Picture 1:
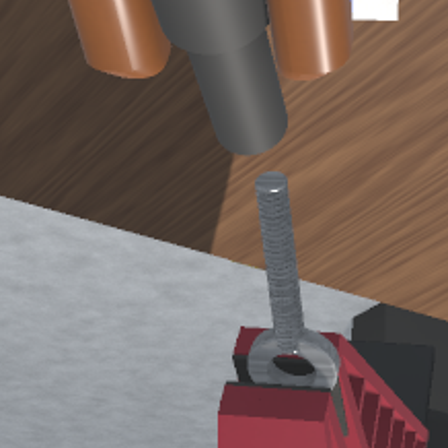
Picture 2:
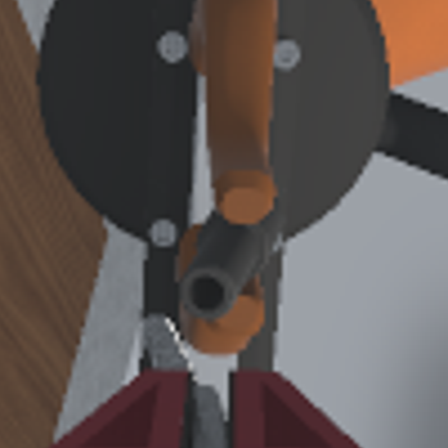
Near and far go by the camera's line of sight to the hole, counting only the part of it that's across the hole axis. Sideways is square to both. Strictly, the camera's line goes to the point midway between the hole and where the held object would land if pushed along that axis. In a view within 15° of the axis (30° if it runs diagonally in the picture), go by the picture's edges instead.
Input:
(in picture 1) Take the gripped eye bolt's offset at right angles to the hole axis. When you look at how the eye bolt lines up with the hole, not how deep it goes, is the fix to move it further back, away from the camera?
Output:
No
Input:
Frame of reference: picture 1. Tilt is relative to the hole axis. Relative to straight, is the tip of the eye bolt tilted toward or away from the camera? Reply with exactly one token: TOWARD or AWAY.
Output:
AWAY
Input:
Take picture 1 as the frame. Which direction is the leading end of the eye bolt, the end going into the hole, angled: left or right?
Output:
right
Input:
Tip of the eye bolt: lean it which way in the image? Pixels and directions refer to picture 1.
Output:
Left
